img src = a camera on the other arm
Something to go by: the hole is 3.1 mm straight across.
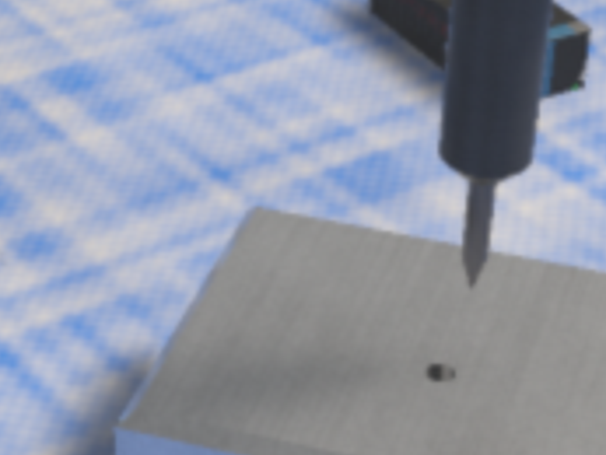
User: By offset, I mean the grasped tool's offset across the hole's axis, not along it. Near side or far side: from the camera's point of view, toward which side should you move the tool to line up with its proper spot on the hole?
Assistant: Near side
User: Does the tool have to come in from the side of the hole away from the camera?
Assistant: Yes
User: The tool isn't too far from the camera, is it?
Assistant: Yes, it is.
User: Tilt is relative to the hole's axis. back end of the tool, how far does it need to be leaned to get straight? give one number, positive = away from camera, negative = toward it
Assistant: +2°
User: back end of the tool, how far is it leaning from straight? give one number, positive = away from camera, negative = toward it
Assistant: -2°
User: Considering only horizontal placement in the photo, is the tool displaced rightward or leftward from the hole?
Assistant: It's displaced rightward.
